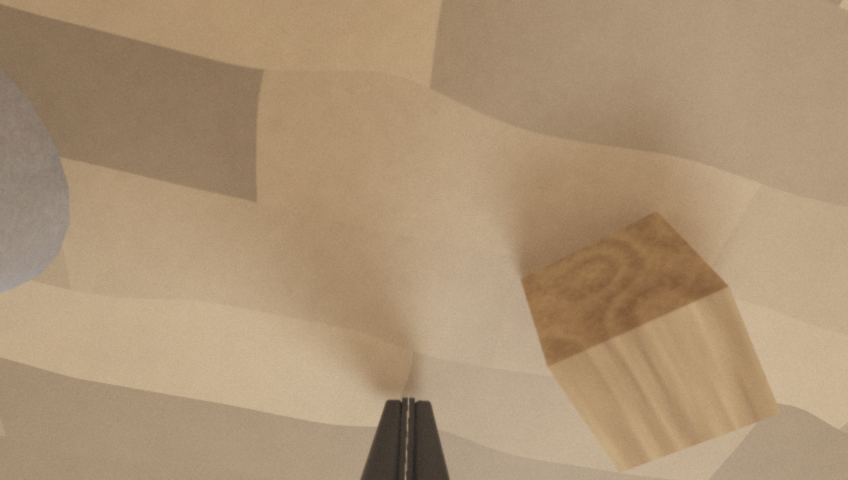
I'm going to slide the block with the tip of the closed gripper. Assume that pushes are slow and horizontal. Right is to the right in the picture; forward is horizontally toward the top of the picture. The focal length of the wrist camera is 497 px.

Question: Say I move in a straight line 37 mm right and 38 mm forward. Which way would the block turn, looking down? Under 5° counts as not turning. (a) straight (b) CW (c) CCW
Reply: b
